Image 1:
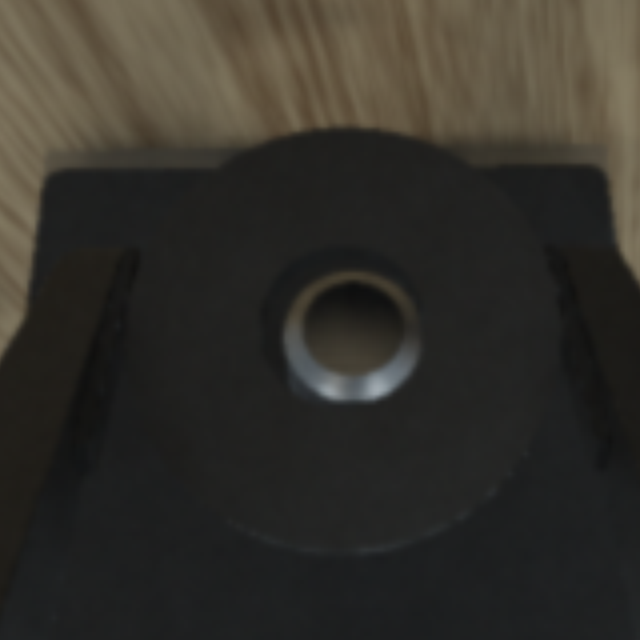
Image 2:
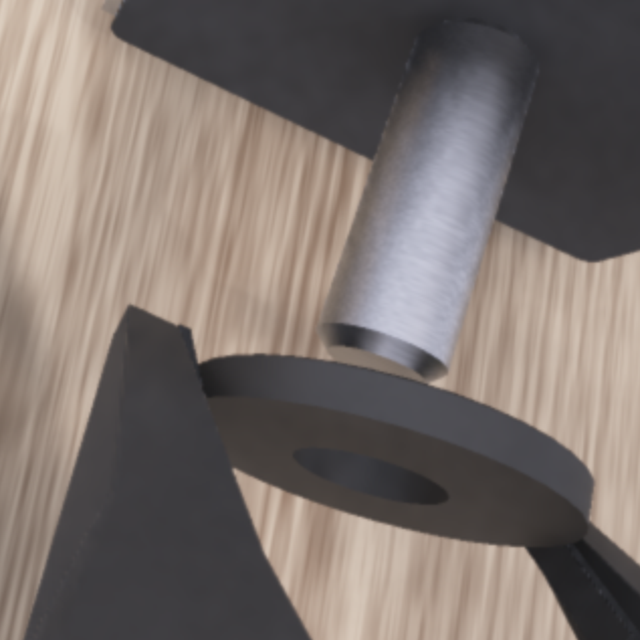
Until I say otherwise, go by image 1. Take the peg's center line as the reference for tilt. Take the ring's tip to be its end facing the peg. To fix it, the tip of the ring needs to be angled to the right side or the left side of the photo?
It needs to be angled to the left side.

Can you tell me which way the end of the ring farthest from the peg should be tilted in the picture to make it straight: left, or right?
Right

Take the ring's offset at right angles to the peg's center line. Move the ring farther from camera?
Yes

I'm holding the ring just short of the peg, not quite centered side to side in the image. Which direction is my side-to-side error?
Leftward.

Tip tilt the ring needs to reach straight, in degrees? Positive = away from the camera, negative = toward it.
-6.1°

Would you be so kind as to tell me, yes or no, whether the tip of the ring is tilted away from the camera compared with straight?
Yes
